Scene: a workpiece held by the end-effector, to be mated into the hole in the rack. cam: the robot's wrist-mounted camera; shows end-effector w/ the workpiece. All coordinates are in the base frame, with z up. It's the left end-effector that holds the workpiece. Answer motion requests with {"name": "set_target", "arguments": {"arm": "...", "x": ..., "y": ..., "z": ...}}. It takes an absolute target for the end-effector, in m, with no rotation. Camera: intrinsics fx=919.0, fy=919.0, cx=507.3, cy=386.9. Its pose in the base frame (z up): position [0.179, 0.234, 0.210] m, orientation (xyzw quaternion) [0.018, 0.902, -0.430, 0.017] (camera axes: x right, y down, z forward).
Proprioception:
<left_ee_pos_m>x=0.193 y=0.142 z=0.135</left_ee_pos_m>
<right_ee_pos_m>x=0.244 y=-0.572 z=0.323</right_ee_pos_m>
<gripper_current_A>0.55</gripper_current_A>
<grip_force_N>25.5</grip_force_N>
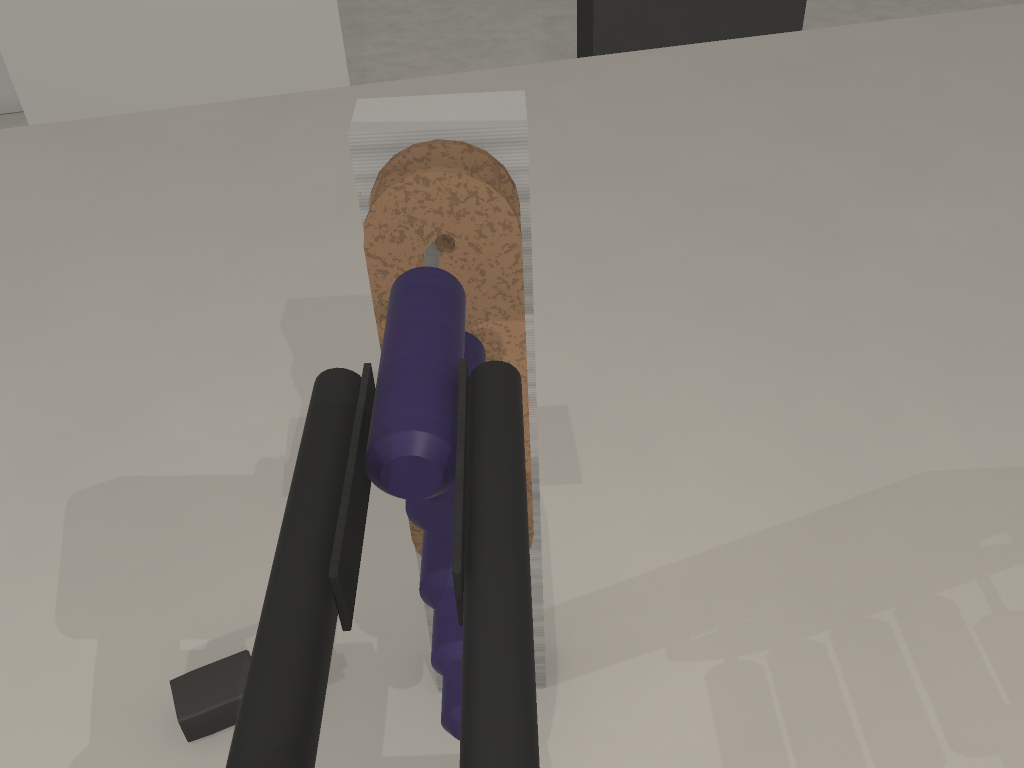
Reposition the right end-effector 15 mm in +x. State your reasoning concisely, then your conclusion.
Now at x=0.244 y=-0.572 z=0.323
Move by x=0.015 y=0.000 z=0.000
x: 0.244 + 0.015 = 0.259
y: -0.572 + 0.000 = -0.572
z: 0.323 + 0.000 = 0.323
Answer: {"name": "set_target", "arguments": {"arm": "right", "x": 0.259, "y": -0.572, "z": 0.323}}
